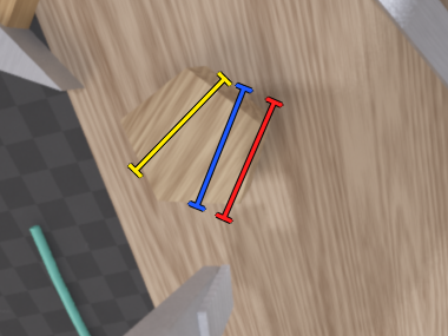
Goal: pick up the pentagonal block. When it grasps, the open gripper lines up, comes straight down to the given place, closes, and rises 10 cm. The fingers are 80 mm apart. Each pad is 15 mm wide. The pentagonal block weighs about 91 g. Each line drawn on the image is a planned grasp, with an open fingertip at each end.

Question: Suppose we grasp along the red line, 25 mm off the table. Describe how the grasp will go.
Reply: It's held firmly, and lifts cleanly.
